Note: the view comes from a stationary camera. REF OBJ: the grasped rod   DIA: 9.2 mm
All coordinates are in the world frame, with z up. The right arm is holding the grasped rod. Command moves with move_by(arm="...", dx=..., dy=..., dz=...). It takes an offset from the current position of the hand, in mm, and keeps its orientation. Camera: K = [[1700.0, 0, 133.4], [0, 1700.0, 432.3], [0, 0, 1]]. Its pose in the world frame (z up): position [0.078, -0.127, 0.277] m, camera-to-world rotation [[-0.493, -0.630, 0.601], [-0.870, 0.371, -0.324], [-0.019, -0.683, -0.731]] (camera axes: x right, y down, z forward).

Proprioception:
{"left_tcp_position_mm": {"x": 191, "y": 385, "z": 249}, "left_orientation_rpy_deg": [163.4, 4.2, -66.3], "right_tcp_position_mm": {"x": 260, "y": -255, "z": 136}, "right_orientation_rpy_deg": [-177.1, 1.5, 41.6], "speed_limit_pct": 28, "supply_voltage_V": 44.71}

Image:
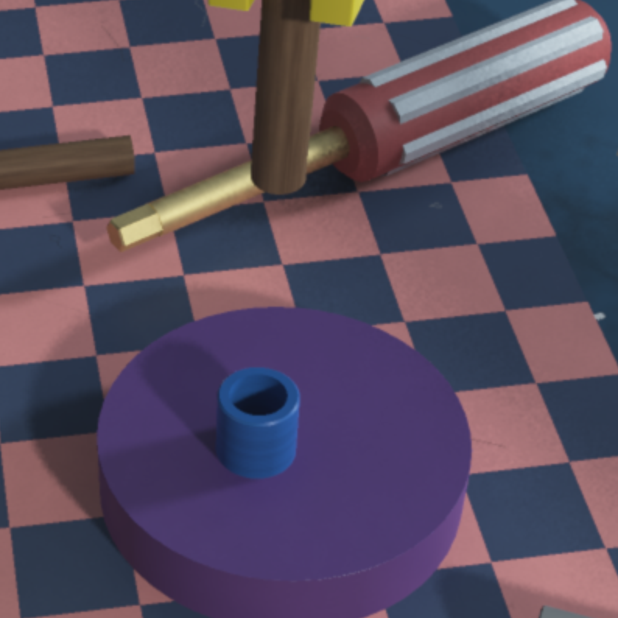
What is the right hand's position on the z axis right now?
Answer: 136 mm
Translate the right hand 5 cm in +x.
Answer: move_by(arm="right", dx=50, dy=0, dz=0)
